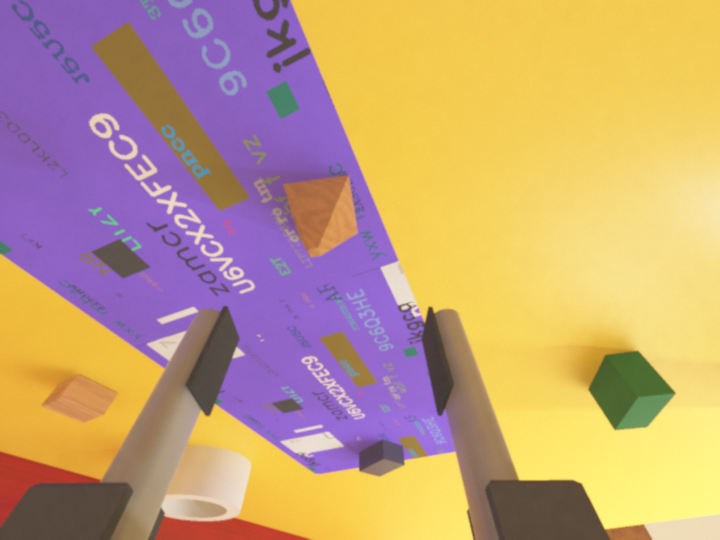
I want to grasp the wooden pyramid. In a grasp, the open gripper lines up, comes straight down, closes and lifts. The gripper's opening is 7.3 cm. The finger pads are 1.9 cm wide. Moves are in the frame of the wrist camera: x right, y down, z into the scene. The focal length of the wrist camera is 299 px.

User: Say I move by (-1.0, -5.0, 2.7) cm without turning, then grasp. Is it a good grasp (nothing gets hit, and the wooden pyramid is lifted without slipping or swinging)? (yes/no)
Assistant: yes

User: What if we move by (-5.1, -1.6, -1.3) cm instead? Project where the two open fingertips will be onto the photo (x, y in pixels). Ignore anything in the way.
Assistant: (67, 282) and (282, 282)

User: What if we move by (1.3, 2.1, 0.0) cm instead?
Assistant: (268, 376) and (458, 375)

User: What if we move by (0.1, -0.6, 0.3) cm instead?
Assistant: (240, 306) and (425, 306)

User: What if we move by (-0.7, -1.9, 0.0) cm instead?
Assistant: (215, 274) and (405, 274)
